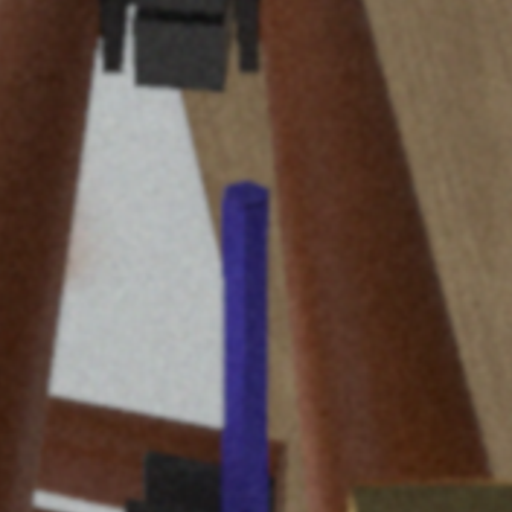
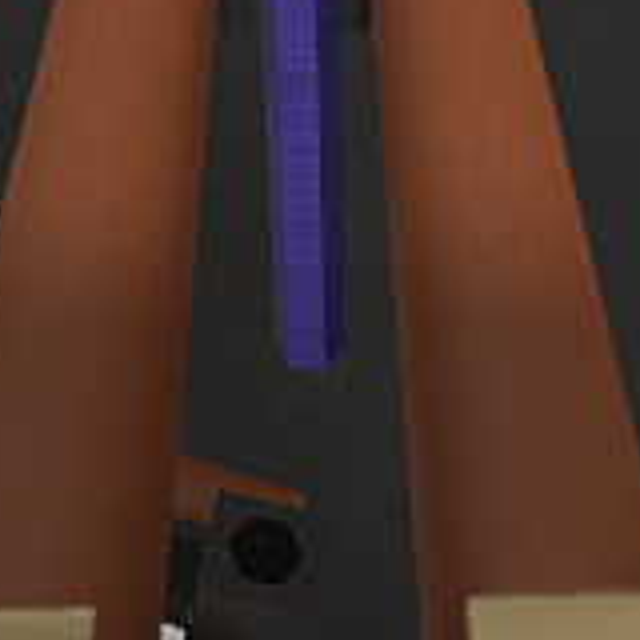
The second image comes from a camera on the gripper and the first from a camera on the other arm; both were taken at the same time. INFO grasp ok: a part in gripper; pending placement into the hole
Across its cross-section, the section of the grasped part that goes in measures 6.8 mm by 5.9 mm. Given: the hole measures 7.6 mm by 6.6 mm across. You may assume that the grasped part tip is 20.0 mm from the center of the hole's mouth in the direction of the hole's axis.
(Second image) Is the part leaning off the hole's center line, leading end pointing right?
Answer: Yes
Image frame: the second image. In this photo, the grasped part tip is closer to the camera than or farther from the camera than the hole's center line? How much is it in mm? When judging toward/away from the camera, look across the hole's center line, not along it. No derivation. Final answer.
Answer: Farther, 7.3 mm
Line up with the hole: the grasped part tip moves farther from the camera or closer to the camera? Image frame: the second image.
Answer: Closer
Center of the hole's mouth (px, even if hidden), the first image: [185, 59]
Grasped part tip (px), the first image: [246, 192]
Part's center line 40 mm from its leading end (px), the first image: [245, 454]
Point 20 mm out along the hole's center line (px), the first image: [188, 187]
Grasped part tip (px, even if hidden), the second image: [311, 346]
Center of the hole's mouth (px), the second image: [265, 550]
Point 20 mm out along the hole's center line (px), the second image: [301, 412]
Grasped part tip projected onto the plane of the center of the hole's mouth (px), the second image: [276, 483]
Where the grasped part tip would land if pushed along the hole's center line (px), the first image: [247, 63]
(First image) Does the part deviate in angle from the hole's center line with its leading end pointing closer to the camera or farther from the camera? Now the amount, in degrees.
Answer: Farther, 12°
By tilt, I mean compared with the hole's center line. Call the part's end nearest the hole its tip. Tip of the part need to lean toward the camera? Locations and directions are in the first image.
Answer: Yes
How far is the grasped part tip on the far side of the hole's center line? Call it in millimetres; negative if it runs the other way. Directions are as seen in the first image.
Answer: -0.8
